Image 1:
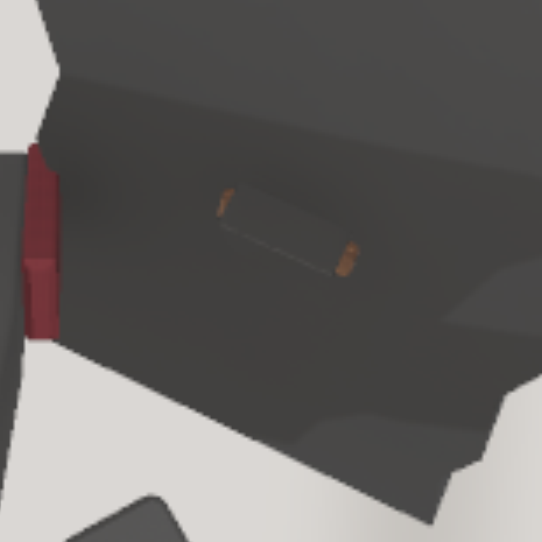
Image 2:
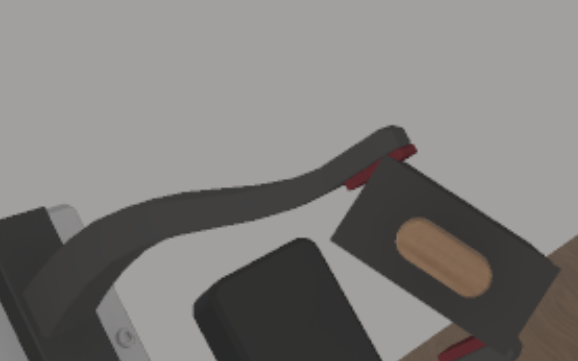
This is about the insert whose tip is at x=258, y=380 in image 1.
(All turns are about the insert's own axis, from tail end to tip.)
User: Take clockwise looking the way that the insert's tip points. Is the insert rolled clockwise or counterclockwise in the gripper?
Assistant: Clockwise
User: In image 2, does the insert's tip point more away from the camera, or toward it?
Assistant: Toward
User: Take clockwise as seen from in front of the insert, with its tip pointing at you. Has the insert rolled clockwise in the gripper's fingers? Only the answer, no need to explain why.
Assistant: No
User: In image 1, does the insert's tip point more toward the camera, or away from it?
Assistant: Away
